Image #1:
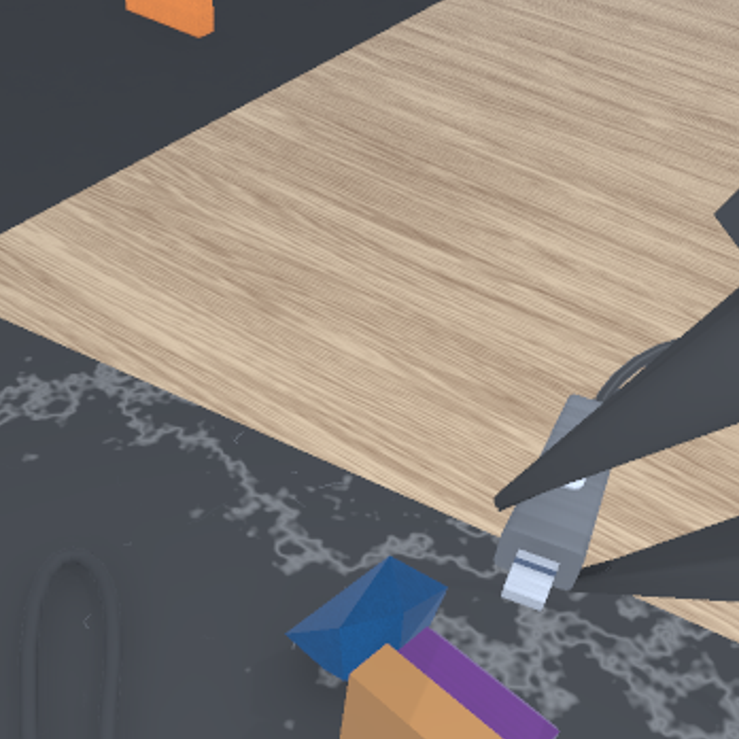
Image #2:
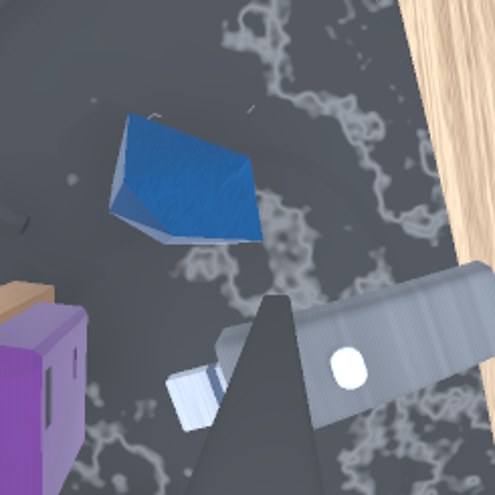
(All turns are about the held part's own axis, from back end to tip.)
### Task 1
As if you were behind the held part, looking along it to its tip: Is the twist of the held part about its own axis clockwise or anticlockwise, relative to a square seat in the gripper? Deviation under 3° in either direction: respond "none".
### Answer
Clockwise
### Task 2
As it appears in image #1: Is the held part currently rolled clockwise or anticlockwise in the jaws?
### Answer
Anticlockwise
